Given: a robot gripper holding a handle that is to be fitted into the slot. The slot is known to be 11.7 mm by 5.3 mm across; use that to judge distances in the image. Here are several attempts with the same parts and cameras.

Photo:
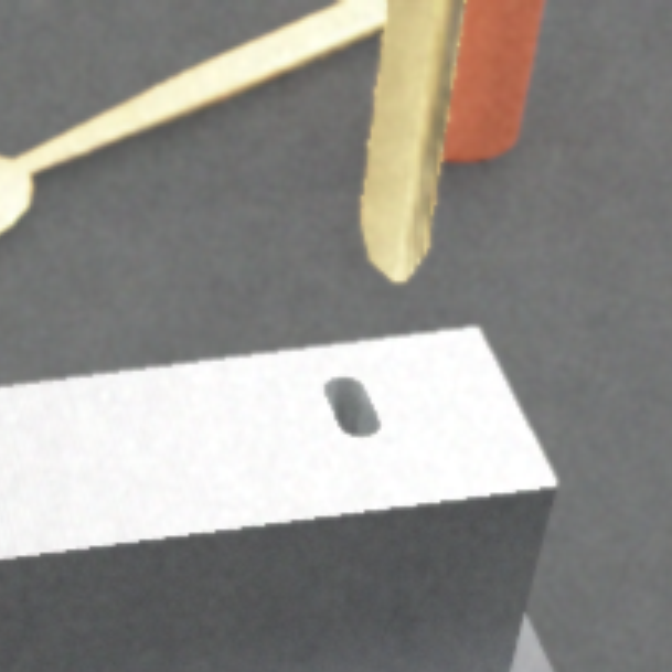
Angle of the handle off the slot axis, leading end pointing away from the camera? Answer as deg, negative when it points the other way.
-1.3
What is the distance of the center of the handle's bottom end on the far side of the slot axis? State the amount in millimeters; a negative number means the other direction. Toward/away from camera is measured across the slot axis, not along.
0.7

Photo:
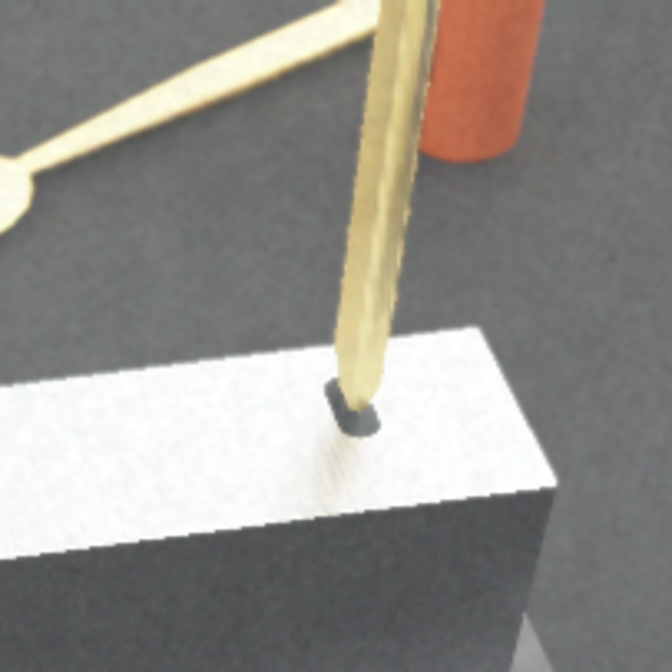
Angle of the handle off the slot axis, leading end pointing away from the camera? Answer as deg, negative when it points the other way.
0.0
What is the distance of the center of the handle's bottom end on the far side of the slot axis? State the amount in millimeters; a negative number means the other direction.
0.0

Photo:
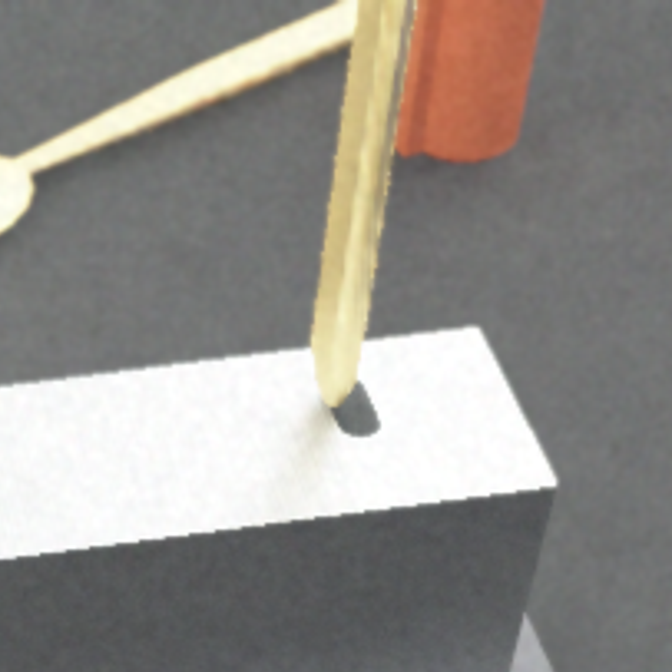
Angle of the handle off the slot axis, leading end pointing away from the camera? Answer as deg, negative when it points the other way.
-5.0
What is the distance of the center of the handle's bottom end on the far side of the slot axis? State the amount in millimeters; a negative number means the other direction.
1.0

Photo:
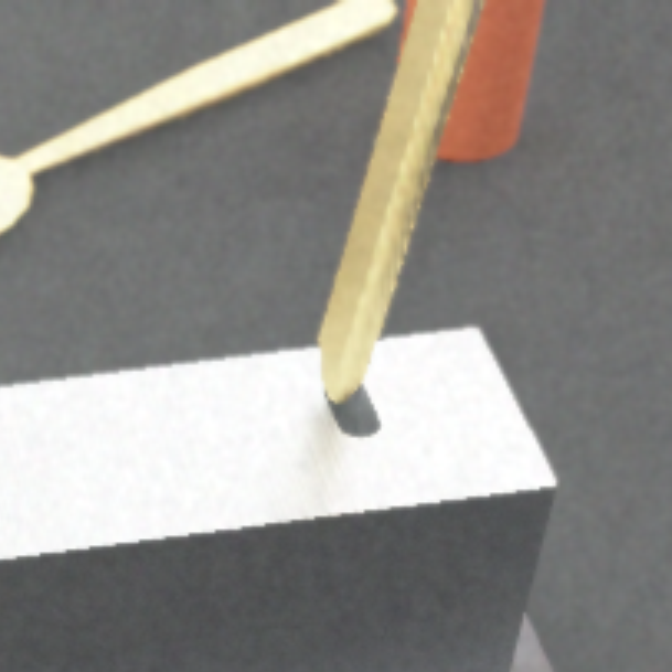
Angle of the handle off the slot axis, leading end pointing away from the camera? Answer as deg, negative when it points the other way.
-5.5
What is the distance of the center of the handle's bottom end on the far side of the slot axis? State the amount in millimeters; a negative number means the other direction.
1.2

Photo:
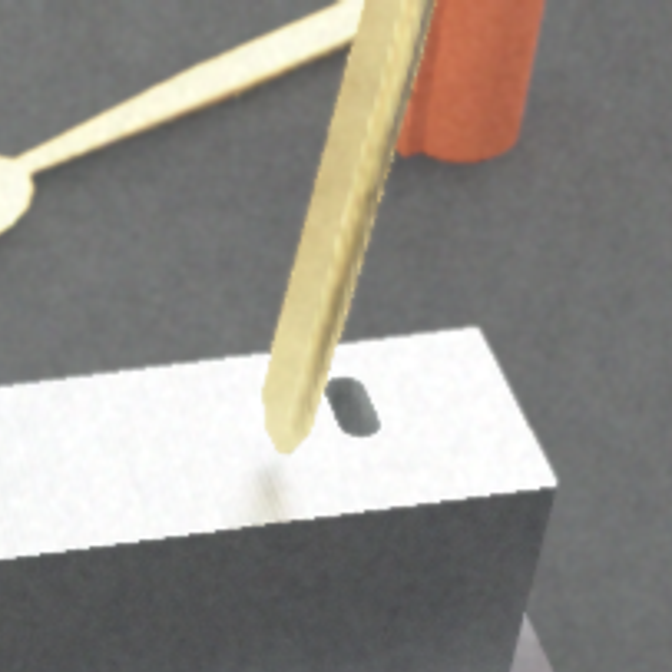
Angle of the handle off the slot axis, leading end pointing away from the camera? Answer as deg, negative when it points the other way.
-3.2
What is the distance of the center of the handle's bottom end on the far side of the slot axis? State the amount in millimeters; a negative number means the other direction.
-10.1

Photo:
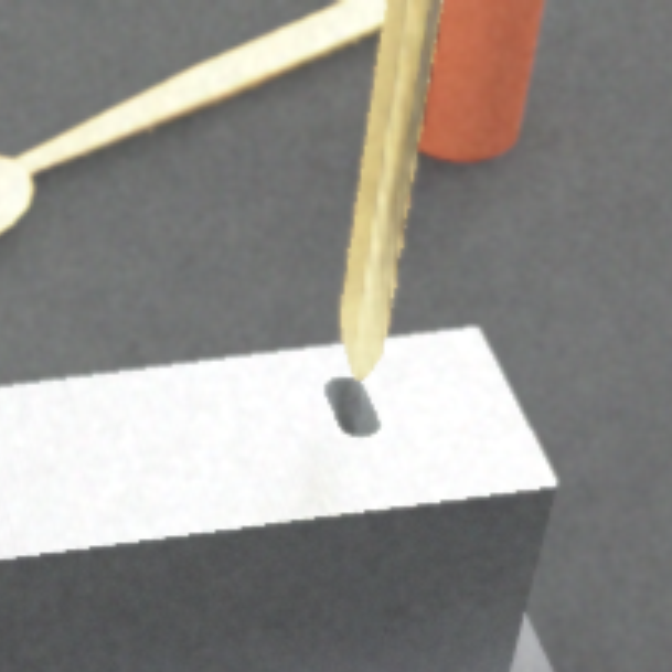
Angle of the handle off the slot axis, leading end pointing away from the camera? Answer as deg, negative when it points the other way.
1.5
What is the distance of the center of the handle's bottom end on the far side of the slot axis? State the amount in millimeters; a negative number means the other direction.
0.2

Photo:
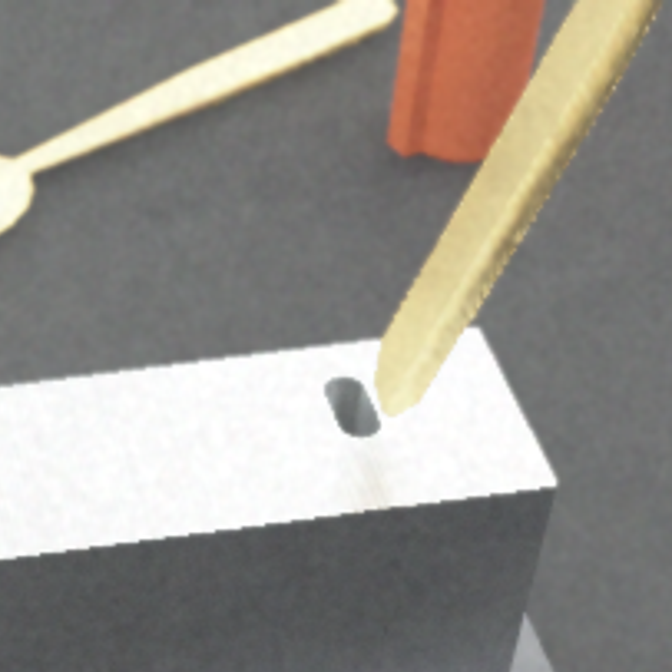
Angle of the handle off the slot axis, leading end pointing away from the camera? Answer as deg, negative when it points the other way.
5.3
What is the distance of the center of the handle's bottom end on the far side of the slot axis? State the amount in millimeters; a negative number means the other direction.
-2.4

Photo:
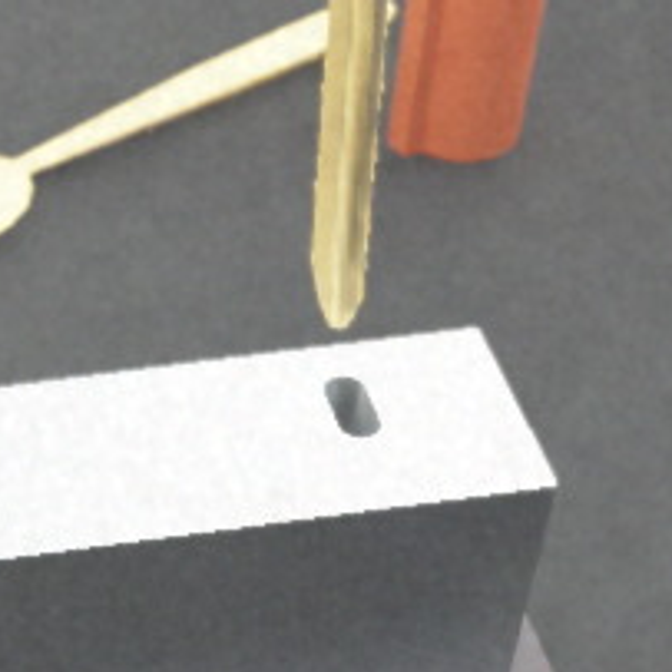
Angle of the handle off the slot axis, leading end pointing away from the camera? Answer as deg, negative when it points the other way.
0.9
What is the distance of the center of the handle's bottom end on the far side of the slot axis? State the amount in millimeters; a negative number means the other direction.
-8.5
